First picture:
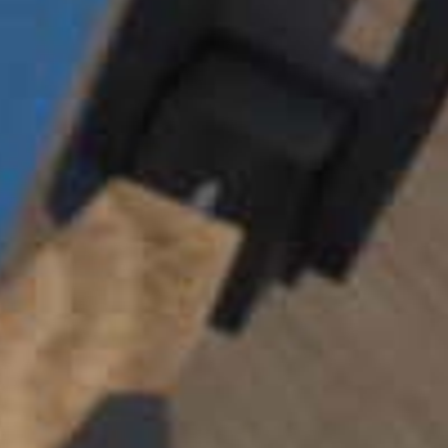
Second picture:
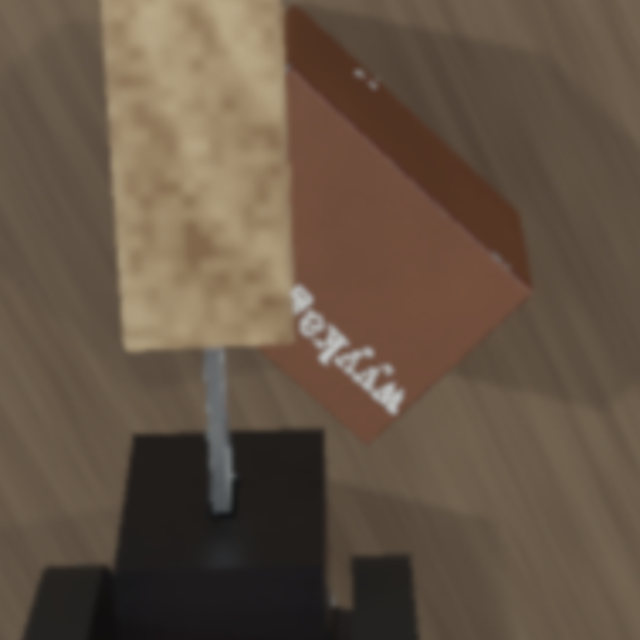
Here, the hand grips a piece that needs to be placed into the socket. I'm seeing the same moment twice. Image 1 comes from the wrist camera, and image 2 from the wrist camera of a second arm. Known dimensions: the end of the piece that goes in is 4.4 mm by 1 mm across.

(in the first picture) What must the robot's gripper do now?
Move the piece 1 mm left and 1 mm toward the bottom of the picture. Then slide it straight in.
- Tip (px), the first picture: [204, 207]
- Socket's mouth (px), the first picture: [201, 219]
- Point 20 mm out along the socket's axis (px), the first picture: [119, 317]
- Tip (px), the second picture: [222, 493]
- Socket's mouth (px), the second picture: [224, 495]
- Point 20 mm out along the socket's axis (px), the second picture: [208, 206]
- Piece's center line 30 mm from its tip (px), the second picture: [197, 42]
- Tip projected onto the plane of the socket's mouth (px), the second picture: [223, 510]
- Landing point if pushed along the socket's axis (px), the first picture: [208, 202]
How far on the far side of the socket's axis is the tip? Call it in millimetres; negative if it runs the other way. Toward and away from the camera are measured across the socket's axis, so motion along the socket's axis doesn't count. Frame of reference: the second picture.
-2
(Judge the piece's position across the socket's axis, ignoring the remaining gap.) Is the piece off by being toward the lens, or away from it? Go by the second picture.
Toward the lens, 2 mm.
